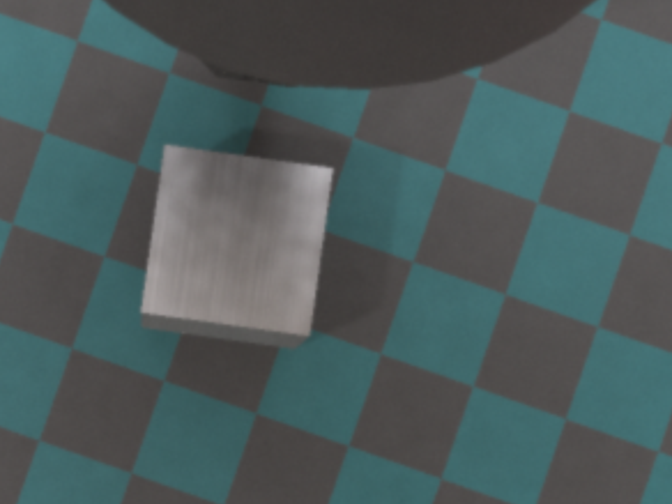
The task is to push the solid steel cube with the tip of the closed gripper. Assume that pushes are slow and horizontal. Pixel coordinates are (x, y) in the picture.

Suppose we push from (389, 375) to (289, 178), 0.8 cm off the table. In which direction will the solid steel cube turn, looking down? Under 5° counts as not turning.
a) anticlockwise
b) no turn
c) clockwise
a
